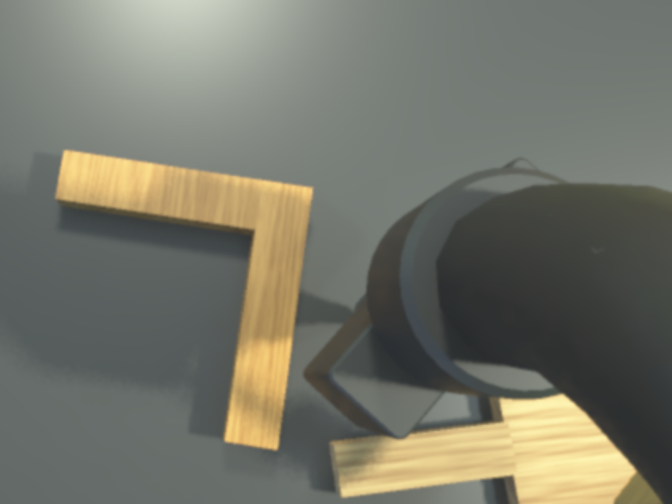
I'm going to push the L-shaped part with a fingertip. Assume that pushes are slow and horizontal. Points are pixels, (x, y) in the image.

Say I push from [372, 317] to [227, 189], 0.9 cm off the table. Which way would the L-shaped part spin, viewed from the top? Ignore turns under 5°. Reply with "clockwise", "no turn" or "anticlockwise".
anticlockwise
